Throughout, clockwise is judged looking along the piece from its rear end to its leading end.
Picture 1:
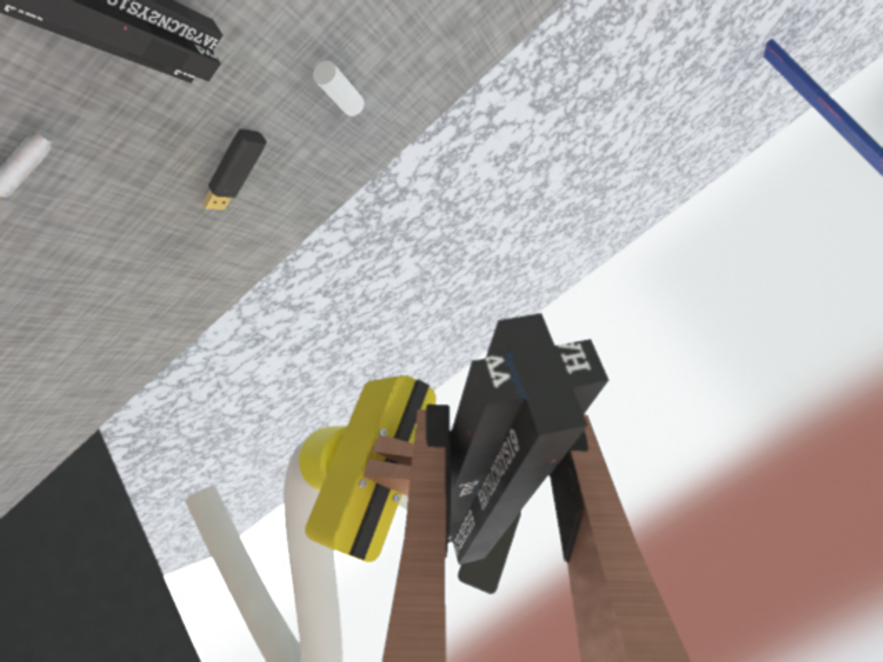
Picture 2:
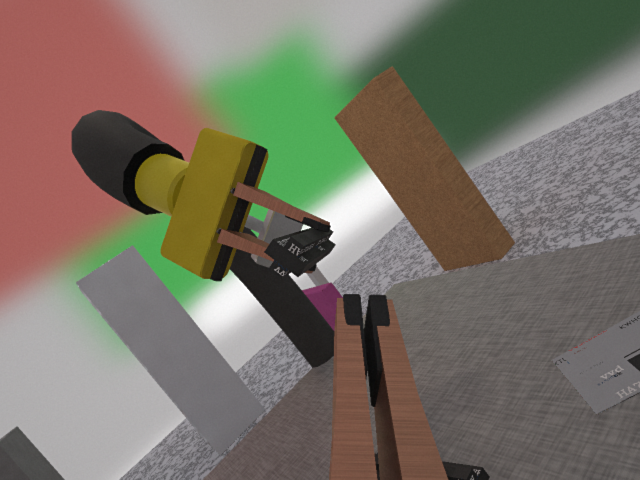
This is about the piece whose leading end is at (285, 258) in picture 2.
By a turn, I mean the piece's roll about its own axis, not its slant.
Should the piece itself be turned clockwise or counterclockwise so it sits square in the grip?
Clockwise
